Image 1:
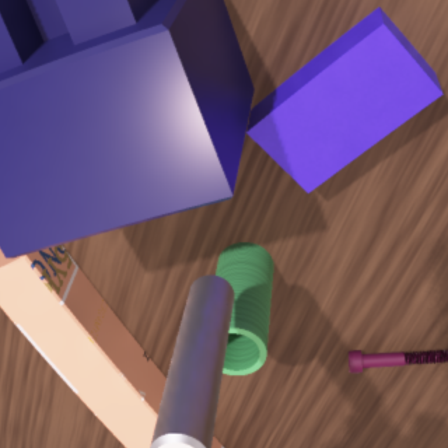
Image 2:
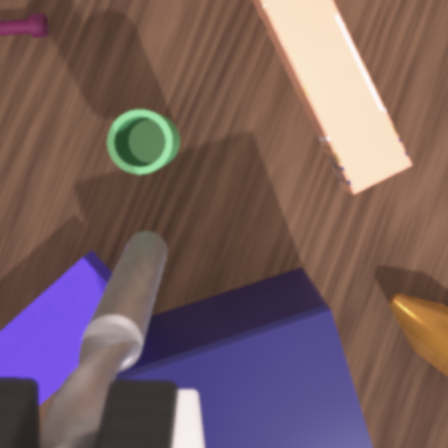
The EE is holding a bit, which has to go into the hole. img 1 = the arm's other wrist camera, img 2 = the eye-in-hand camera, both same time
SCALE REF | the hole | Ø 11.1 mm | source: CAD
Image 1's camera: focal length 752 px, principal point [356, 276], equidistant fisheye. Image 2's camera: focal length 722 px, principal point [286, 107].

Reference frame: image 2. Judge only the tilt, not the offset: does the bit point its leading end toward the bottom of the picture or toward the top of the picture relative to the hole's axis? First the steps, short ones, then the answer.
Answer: Leading end at [146, 250]
50 mm back along its center line: [107, 356]
If it were straight, that would be at [111, 306]
The difference has a component of 50.5 px toward the bottom of the picture
At about 7.29 px/mm, that's 50.5 / 7.29 = 6.9 mm
Its rear end leans asin(6.9 / 50) = 8° that way, so its leading end points toward the top of the picture
Final answer: up
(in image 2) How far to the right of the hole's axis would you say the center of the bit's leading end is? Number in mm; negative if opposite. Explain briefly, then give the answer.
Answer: Leading end at [146, 250], hole at [140, 141]
Gap along the axis ≈ 7.6 mm
Pushed straight in, it lands at [150, 244]
Its miss has a component of 10.8 px to the right
Scale that way ≈ 4.64 px/mm
Offset = 10.8 / 4.64 = 2.3 mm
Final answer: +2.3
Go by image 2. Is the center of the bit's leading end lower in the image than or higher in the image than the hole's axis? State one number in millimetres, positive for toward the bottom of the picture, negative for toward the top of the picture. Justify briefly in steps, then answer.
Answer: Leading end at [146, 250], hole at [140, 141]
Gap along the axis ≈ 7.6 mm
Pushed straight in, it lands at [150, 244]
Its miss has a component of 103.2 px toward the bottom of the picture
Scale that way ≈ 4.6 px/mm
Offset = 103.2 / 4.6 = 22.4 mm
Final answer: +22.4
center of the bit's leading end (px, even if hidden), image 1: [212, 292]
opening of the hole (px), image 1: [234, 352]
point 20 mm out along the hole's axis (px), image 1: [226, 420]
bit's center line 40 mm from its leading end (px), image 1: [184, 430]
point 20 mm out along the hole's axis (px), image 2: [128, 142]
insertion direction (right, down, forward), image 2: [-0.10, 0.04, 0.99]
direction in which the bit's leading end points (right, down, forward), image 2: [-0.08, -0.10, 0.99]
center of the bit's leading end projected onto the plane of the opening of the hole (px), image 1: [216, 269]
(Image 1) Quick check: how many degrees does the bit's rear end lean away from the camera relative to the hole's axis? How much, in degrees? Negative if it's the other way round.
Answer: -8
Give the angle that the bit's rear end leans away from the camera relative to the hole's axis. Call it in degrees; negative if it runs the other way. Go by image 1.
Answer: -8
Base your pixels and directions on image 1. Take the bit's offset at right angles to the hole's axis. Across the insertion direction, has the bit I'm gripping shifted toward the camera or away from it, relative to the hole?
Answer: It has shifted toward the camera.
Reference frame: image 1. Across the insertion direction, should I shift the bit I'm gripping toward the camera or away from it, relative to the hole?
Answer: I should shift it away from the camera.
